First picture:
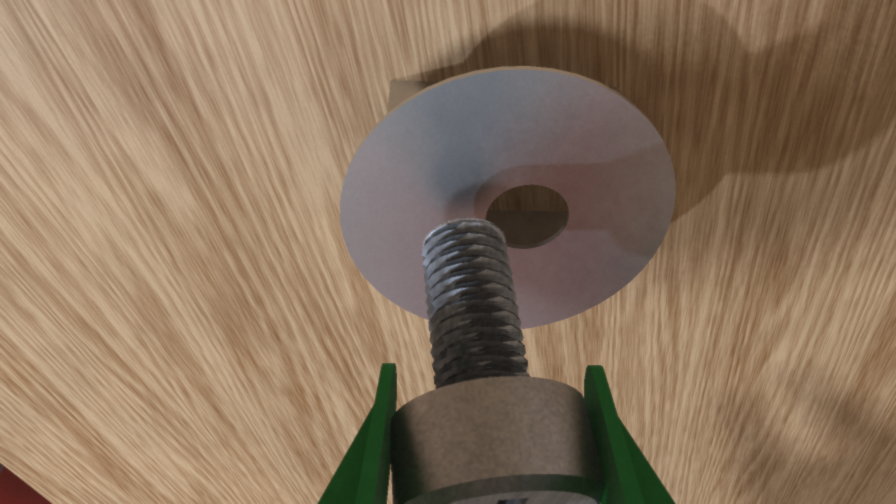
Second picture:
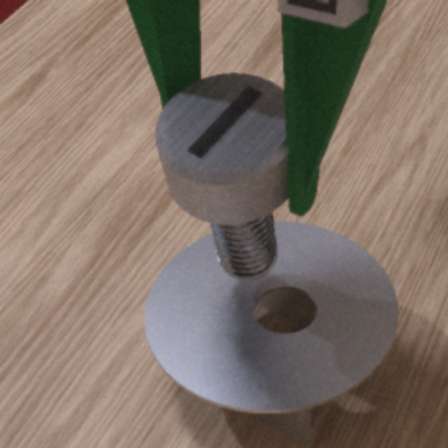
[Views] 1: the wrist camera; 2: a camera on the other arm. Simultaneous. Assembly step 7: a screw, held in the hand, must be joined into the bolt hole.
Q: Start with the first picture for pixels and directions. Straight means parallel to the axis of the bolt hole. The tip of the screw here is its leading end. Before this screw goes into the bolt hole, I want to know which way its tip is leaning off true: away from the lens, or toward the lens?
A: Toward the lens
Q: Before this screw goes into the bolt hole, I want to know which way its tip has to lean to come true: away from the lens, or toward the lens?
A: Away from the lens
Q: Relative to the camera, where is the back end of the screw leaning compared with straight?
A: Away from the camera
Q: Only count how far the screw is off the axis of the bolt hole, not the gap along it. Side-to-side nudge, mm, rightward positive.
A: 16 mm
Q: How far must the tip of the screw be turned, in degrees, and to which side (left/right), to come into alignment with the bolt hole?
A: 2.7 degrees, right
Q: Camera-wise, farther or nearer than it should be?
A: Nearer
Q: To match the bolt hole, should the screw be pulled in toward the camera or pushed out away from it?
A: Pushed out
